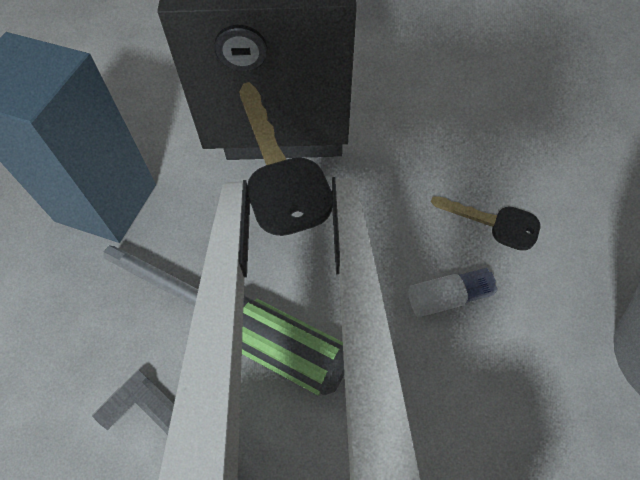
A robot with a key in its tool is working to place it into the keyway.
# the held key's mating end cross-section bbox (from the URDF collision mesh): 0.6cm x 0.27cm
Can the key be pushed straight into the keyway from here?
No. Swing the key's tail end 17 degrees left and 3 degrees away from the camera, pivoting on its tip. Shift the key 2.5 mm left and 1.5 mm away from the camera. Then slide it straight in.
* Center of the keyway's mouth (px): [240, 51]
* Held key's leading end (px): [246, 86]
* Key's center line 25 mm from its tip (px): [269, 144]
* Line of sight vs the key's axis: 44 degrees
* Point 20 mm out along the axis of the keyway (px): [238, 95]
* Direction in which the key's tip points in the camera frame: [-0.34, -0.82, 0.46]
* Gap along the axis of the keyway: 17.1 mm
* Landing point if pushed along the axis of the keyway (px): [248, 48]
